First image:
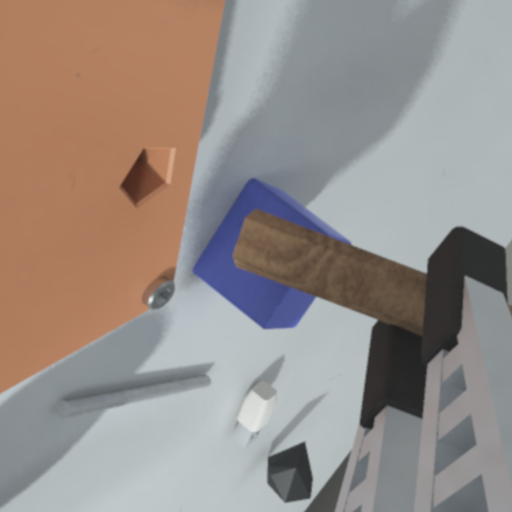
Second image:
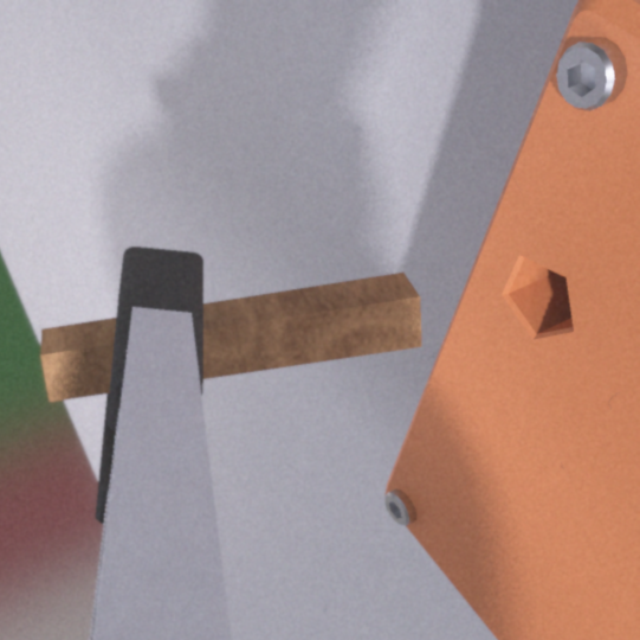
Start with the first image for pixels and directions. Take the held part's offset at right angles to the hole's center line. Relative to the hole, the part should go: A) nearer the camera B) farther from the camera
A
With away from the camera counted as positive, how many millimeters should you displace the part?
-4.1 mm
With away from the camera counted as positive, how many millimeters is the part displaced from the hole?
4.1 mm
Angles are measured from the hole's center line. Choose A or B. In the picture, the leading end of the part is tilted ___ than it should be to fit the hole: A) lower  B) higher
A
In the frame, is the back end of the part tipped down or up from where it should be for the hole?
up
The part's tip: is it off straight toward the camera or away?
Toward, by 13.2°.
